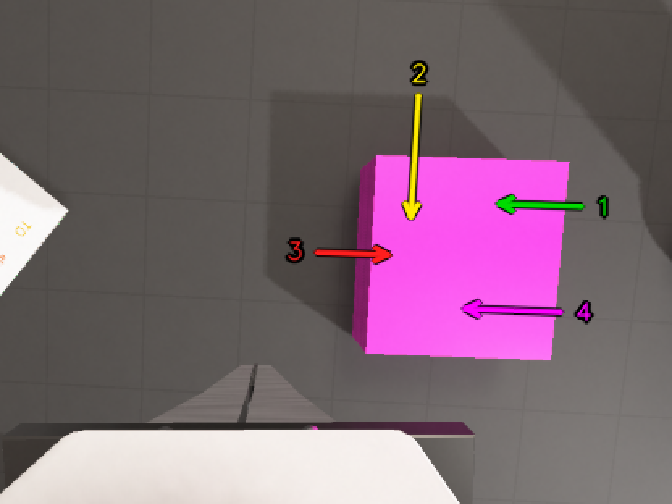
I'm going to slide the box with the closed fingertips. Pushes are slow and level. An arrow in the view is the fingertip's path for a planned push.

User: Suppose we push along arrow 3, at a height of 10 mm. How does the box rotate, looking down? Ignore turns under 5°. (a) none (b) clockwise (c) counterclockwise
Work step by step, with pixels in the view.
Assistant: The push goes from (317, 252) to (387, 254).
In the view, it goes mostly right.
The center of mass is at (449, 258). Projected to the push's height, it's at (444, 257).
The push's line passes through the center of mass.
Pushing right, through the center of mass, slides it with almost no turn.
Answer: a
